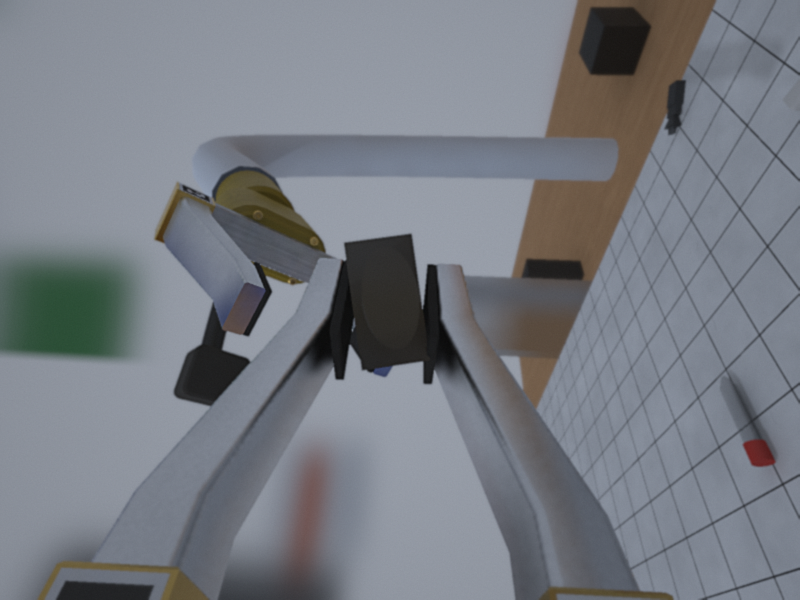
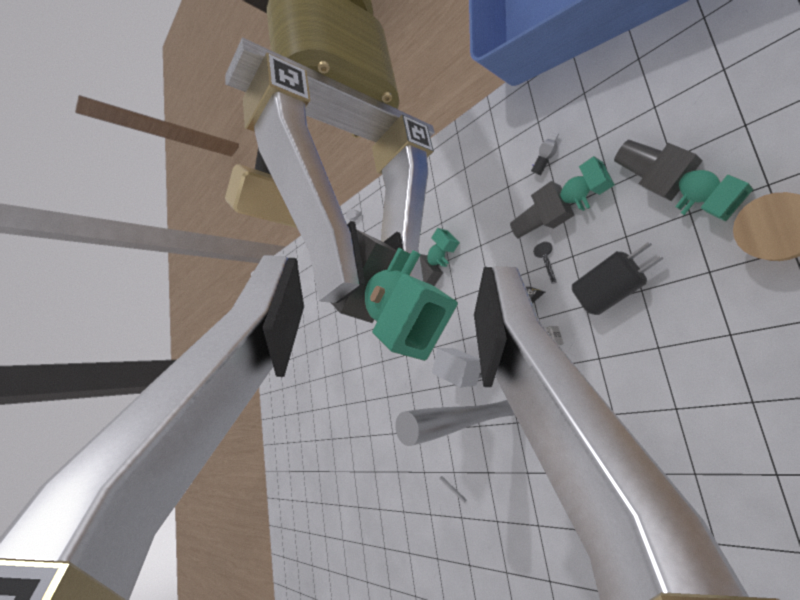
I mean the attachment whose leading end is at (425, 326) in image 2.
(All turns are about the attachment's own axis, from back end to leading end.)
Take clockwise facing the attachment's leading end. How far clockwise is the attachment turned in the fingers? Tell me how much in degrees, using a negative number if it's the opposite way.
11
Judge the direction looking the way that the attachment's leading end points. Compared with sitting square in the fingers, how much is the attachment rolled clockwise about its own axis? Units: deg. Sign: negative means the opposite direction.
-11
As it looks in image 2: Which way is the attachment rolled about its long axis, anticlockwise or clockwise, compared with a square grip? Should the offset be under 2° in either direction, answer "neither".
Clockwise
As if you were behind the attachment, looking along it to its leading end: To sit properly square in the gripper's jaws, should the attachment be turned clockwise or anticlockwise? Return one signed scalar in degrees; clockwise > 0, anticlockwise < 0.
11
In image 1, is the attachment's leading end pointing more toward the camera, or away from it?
Away
